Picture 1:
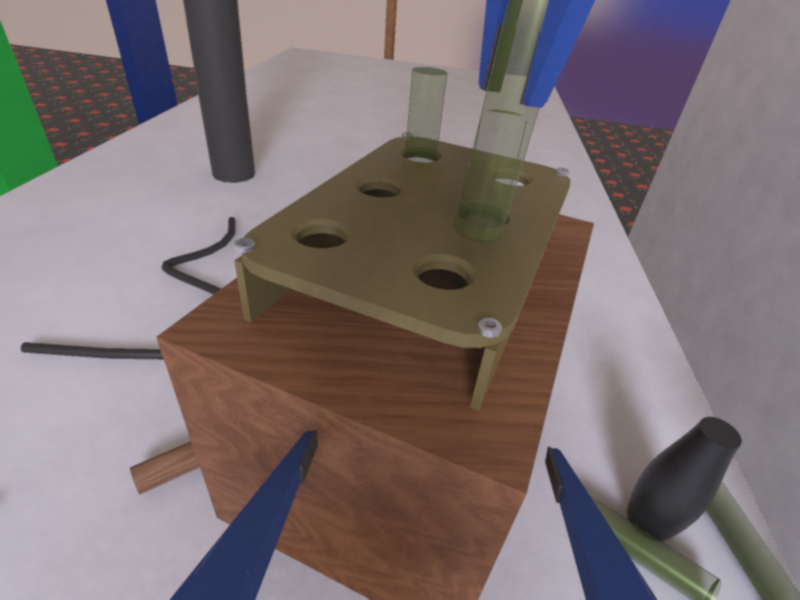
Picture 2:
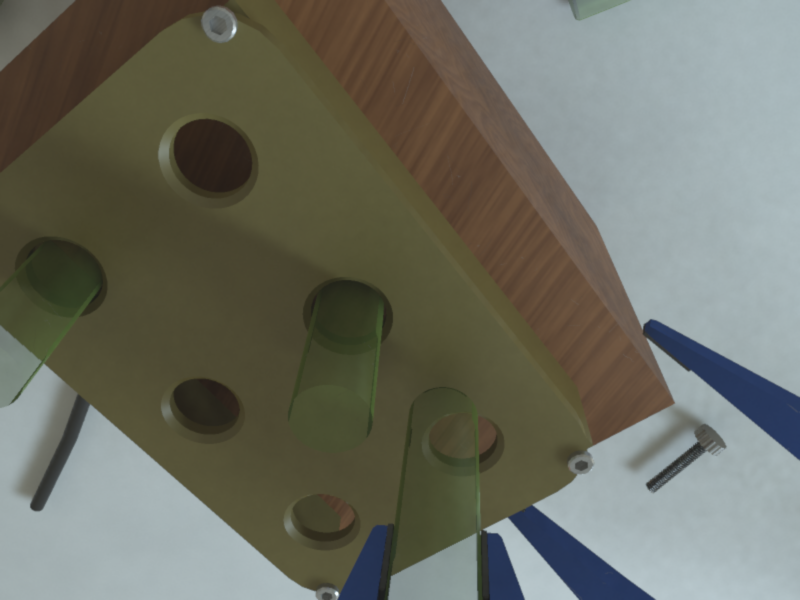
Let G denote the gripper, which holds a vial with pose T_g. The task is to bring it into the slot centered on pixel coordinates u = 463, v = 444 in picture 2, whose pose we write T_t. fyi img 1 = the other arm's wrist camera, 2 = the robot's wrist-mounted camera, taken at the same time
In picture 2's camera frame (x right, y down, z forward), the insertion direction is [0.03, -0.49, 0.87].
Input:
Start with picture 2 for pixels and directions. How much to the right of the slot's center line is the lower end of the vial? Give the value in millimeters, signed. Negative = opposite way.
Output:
-4.2
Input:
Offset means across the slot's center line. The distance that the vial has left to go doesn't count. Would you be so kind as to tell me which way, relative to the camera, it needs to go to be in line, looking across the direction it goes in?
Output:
Away from the camera
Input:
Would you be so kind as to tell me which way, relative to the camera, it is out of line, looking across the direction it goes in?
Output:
Toward the camera
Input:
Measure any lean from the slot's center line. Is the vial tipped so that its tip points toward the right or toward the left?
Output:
Its tip points toward the right.
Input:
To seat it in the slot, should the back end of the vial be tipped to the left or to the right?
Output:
right
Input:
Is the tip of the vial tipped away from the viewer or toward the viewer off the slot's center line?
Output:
away
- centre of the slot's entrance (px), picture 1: (444,270)
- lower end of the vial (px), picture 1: (477,232)
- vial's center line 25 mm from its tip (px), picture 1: (498,154)
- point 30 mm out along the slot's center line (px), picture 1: (459,178)
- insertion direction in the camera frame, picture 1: [-0.09, 0.78, 0.62]
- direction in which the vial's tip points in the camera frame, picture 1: [-0.17, 0.83, 0.53]
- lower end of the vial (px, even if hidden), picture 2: (443,415)
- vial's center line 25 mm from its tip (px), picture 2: (439,481)
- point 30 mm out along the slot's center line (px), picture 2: (468,539)
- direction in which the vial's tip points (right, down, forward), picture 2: [0.08, -0.38, 0.92]
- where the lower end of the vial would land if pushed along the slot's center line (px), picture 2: (442,394)
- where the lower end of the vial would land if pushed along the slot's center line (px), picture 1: (472,253)
